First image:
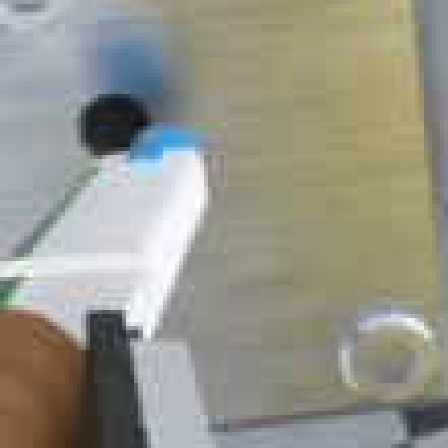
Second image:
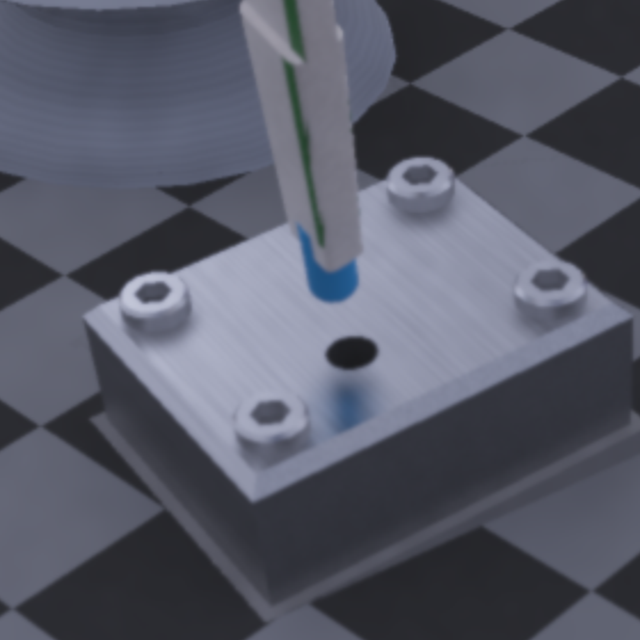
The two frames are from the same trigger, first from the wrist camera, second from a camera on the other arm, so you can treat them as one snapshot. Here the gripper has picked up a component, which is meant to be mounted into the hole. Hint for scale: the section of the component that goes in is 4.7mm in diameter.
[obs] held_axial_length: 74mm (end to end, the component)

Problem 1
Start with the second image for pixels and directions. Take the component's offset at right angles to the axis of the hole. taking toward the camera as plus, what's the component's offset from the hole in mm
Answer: -3.0 mm
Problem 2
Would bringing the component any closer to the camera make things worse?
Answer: No
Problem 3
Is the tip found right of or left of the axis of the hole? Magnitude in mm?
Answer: Left, 0.9 mm
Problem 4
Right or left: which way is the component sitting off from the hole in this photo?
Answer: left
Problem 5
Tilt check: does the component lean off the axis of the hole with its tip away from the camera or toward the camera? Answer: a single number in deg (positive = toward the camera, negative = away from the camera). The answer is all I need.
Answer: -15
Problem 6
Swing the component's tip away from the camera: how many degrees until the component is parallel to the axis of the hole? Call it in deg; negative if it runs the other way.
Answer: -15
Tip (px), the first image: [166, 159]
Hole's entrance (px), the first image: [114, 127]
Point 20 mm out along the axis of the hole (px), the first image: [135, 241]
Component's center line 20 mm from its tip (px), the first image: [113, 240]
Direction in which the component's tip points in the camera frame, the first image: [0.24, -0.09, 0.97]
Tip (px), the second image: [333, 283]
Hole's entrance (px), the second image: [351, 352]
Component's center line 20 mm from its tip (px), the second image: [308, 130]
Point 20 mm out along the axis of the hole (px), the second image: [330, 165]
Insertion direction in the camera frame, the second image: [0.08, 0.67, 0.74]
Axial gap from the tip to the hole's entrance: 5.7 mm
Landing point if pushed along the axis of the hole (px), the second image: [339, 333]
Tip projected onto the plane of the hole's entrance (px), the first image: [159, 129]
